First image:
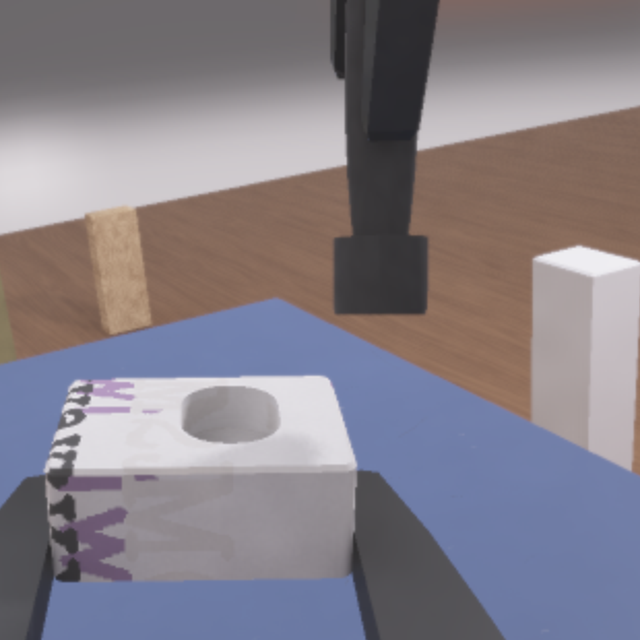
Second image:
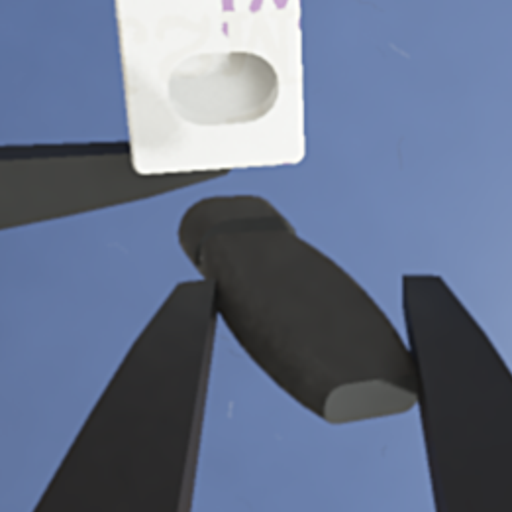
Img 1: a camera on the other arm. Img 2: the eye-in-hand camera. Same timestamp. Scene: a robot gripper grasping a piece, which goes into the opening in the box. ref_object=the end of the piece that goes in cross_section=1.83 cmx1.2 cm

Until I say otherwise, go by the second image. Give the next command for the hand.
Tilt the piece's rear end 18° left, pivoting on its leading end. Turn it 10° counterclockwise, as seen from its rear end. Shift the piece 2 mm right and 20 mm to the near side. Then slide it straight in.
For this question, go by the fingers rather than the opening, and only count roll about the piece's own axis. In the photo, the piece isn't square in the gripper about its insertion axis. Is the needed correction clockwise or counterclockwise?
Counterclockwise
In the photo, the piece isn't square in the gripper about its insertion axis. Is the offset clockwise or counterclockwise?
Clockwise
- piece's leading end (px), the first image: (380, 314)
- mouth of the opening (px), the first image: (229, 412)
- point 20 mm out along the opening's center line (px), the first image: (229, 272)
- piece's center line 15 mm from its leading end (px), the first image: (381, 198)
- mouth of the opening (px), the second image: (223, 89)
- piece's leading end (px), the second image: (226, 225)
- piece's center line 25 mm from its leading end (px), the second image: (285, 294)
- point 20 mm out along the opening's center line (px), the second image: (229, 131)
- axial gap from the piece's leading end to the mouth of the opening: 14 mm
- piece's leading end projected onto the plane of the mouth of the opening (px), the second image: (222, 190)
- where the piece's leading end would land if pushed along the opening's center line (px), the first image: (374, 414)
